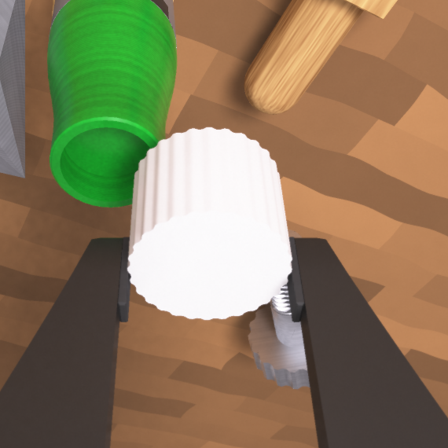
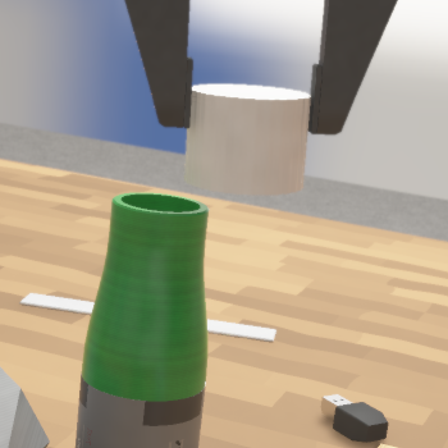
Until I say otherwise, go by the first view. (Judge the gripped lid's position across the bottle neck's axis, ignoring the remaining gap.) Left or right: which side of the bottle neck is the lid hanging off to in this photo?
right
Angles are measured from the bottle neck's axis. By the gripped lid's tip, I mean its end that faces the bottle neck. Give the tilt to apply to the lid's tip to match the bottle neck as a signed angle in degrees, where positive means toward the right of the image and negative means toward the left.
-3°
